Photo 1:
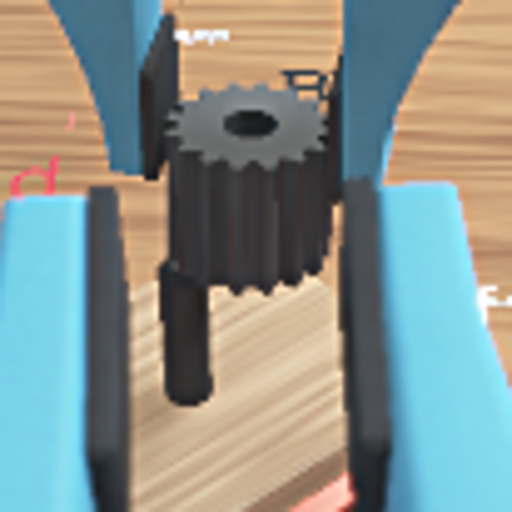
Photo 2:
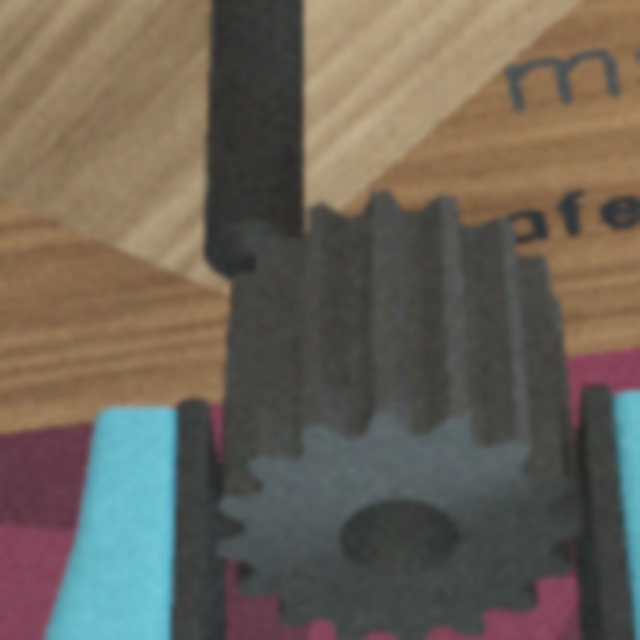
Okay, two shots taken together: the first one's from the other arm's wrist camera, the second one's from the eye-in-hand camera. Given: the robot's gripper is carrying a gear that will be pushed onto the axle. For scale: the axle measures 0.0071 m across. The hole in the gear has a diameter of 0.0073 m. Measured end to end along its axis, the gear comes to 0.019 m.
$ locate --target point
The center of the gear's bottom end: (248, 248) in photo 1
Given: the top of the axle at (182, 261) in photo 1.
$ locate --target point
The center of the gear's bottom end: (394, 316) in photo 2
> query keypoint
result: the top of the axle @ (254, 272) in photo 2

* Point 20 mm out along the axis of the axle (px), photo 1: (176, 149)
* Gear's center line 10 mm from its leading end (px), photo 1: (249, 185)
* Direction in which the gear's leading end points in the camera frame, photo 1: [-0.01, 0.83, 0.55]
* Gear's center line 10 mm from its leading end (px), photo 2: (396, 426)
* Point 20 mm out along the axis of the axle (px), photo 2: (250, 525)
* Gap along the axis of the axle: 4 mm
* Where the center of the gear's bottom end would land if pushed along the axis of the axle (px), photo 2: (392, 267)
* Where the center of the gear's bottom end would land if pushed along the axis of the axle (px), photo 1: (249, 271)
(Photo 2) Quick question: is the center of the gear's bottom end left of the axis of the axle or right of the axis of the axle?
Right
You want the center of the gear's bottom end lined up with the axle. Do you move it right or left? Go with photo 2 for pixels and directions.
Left
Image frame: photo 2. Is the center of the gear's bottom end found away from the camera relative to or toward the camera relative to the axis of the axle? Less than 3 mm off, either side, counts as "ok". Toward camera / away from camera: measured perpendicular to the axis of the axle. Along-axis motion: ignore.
ok
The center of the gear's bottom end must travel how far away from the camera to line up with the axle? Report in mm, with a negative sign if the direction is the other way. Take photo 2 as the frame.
0
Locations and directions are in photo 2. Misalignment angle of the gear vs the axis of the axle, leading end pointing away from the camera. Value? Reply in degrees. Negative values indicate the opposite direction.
9
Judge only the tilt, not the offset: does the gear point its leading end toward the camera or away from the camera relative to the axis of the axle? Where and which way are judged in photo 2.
Away
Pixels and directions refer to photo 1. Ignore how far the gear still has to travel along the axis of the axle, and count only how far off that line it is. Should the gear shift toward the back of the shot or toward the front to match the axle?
Toward the back
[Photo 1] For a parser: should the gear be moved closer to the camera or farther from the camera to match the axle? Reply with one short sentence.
It should be moved farther from the camera.
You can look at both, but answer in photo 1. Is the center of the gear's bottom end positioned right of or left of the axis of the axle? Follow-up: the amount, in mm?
9 mm right
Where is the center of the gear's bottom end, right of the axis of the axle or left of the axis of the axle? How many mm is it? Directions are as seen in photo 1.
9 mm right
